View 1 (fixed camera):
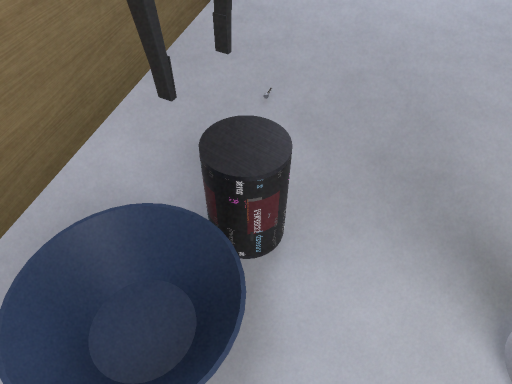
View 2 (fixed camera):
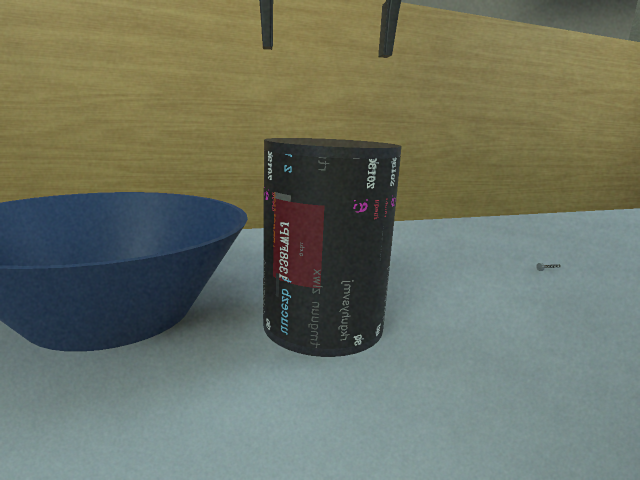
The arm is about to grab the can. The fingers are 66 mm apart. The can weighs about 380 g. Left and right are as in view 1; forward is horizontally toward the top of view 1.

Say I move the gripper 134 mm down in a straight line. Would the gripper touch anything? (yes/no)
no
